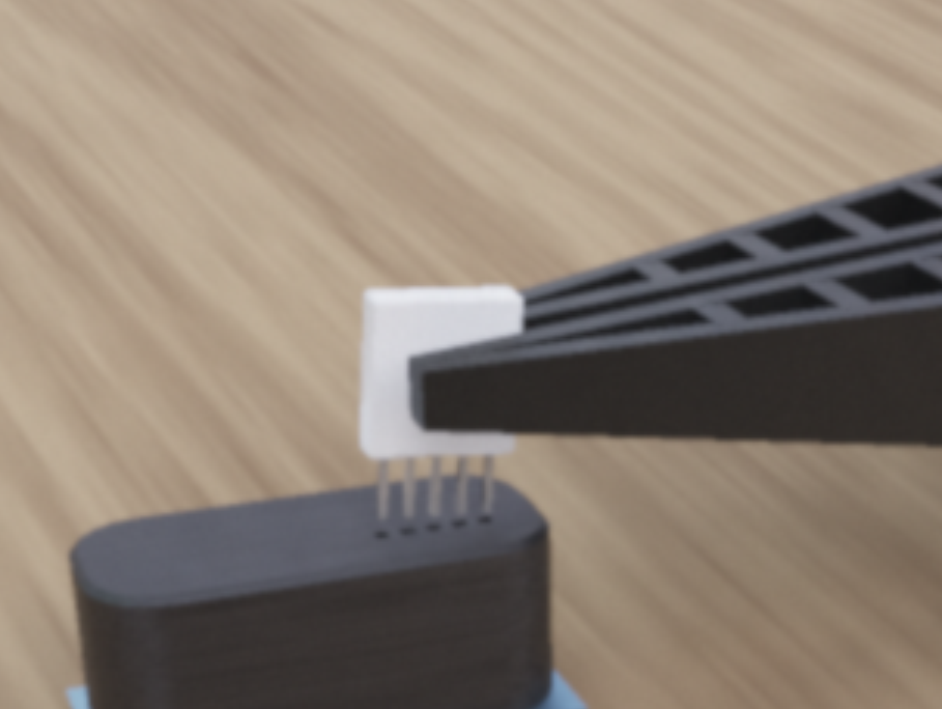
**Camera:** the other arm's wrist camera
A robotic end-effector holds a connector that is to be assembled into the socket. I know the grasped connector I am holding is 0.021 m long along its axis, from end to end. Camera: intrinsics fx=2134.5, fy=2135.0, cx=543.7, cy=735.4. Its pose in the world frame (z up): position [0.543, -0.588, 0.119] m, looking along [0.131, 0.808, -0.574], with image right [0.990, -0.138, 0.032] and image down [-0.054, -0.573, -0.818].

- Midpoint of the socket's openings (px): (434, 527)
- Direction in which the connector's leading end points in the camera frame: [-0.06, 0.90, 0.42]
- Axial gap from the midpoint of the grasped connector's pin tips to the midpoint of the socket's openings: 1.3 mm
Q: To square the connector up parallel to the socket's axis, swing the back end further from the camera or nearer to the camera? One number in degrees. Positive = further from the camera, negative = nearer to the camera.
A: -2.2
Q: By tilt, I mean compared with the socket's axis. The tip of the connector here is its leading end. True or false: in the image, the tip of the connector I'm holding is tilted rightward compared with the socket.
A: False
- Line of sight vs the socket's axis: 68.1°
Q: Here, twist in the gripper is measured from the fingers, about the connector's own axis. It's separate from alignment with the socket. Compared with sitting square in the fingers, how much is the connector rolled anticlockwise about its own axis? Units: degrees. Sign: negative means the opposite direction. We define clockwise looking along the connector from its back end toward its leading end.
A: -0.1
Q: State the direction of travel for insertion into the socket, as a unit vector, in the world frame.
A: [0.03, -0.14, -0.99]
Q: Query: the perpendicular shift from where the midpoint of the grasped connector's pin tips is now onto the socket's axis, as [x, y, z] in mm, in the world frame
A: [-0.1, 0.0, 0.0]
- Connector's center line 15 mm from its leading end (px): (441, 357)
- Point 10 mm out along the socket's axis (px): (429, 425)
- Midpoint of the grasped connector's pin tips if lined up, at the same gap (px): (433, 514)
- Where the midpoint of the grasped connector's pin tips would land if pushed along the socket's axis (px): (435, 527)
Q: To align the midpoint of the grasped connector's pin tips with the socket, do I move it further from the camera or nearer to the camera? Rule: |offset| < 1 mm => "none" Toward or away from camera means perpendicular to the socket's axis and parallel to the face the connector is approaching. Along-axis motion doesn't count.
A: none
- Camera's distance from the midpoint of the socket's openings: 20.1 cm
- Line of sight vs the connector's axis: 70.7°
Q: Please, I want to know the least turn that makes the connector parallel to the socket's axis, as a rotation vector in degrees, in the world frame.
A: [2, -5, 1]
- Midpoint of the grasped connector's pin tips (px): (434, 514)
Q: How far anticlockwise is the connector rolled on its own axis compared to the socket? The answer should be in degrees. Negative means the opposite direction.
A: -0.5
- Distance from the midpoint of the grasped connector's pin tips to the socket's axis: 0.1 mm
